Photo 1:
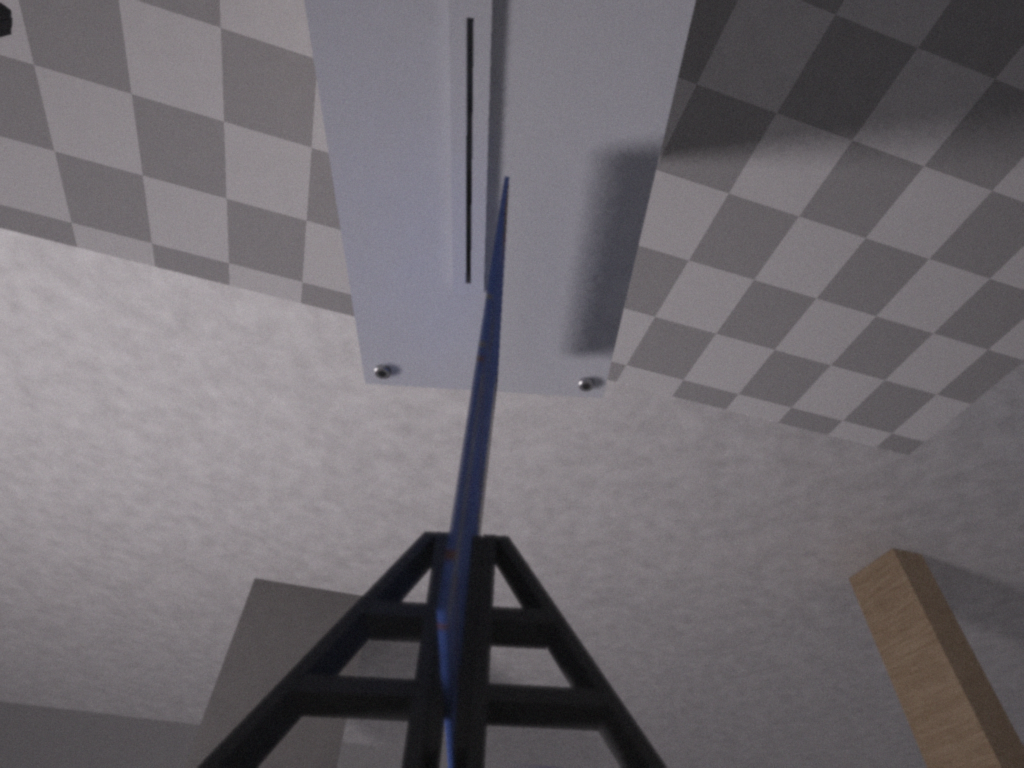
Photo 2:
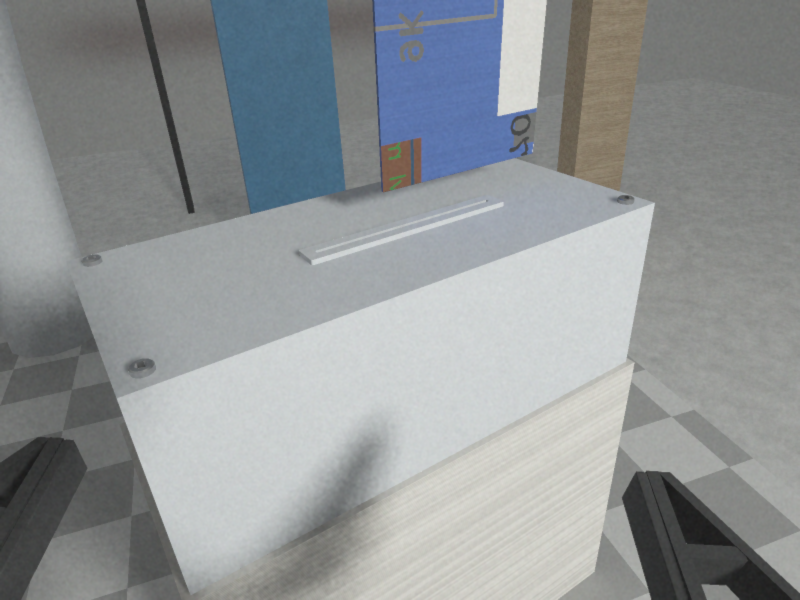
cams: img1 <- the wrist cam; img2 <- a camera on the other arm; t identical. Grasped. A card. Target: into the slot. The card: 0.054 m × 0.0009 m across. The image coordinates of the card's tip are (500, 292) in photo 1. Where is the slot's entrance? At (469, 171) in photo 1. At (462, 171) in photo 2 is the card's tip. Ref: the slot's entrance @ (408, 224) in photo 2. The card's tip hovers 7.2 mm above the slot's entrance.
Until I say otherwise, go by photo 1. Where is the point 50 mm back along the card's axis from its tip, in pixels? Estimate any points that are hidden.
(478, 471)
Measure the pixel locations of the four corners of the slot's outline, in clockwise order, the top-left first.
(466, 24), (473, 25), (470, 279), (465, 279)
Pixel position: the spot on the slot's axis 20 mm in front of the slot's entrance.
(460, 219)
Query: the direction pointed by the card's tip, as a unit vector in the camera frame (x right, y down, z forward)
[0.06, -0.69, 0.72]
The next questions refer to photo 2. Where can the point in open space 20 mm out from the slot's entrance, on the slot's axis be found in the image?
(405, 148)
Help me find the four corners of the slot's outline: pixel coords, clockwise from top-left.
(319, 249), (483, 200), (486, 201), (321, 251)
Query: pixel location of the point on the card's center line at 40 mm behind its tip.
(466, 16)
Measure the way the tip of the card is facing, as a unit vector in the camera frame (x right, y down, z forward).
[0.03, 0.85, 0.53]
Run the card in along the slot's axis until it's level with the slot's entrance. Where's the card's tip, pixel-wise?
(462, 195)
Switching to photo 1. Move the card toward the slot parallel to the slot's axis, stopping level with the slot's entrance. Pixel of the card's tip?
(502, 274)
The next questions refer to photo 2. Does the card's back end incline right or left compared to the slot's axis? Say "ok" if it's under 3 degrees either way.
ok
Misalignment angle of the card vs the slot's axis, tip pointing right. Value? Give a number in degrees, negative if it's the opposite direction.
-1
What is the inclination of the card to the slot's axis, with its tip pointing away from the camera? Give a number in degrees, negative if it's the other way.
1
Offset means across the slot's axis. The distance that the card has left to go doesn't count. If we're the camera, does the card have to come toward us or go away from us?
toward us
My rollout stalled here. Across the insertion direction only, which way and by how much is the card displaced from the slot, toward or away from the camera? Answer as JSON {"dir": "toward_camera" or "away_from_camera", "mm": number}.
{"dir": "away_from_camera", "mm": 21}
